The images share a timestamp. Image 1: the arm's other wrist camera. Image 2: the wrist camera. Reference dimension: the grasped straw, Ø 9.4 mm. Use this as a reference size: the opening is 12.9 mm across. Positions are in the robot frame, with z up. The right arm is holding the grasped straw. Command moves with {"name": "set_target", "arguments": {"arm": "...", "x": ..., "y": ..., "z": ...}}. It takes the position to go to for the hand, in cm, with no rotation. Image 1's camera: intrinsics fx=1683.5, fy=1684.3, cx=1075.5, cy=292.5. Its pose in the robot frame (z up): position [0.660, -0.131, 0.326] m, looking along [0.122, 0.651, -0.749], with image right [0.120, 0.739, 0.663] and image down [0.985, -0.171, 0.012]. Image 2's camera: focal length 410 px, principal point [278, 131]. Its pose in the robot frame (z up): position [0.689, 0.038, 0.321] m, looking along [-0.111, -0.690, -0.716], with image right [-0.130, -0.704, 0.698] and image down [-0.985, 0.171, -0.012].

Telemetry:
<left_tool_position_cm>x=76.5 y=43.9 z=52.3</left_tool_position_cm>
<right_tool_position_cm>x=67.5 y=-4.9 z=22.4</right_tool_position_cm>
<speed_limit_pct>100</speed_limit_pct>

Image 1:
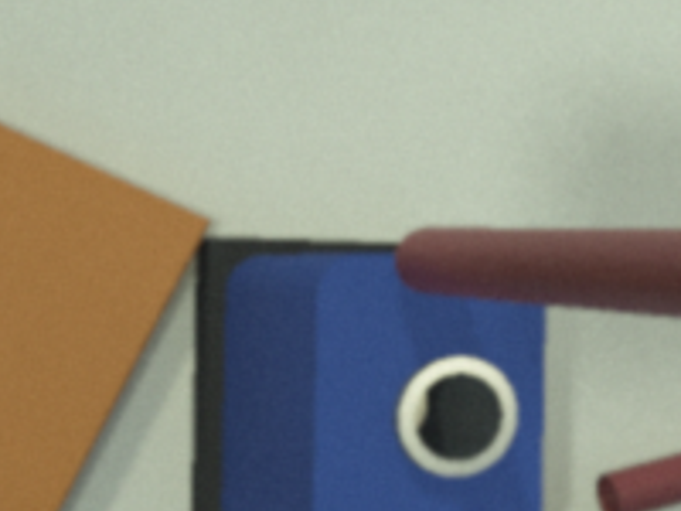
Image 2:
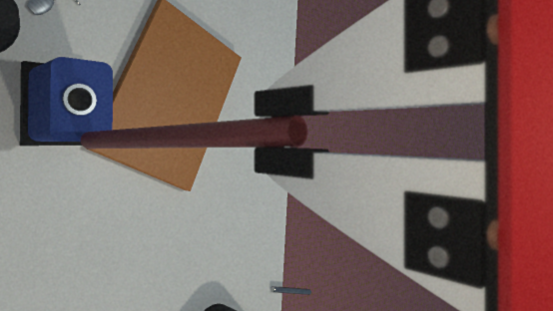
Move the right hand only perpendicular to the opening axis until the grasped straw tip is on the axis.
{"name": "set_target", "arguments": {"arm": "right", "x": 69.8, "y": -4.8, "z": 22.4}}
